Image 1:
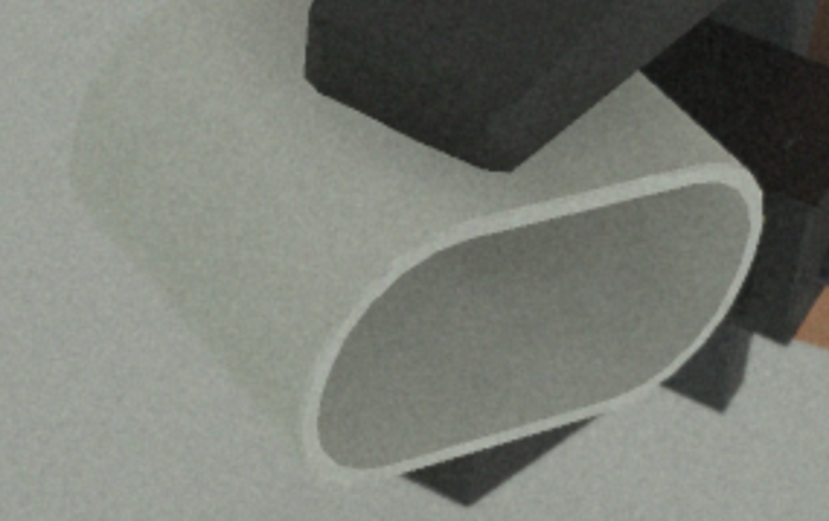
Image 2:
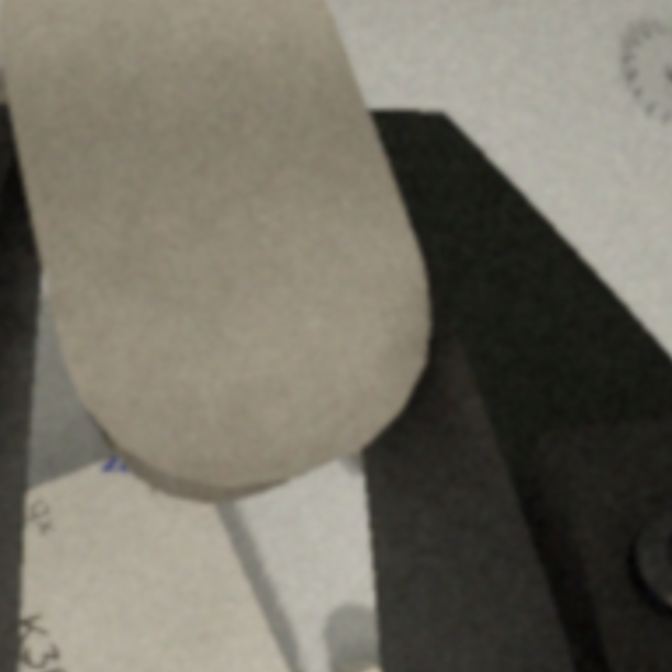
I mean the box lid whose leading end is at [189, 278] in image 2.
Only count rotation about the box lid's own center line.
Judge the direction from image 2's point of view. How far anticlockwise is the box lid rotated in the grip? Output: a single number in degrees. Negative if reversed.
+14

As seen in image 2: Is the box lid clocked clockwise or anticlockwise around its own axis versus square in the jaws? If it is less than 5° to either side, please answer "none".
anticlockwise

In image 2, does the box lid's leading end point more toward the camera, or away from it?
away
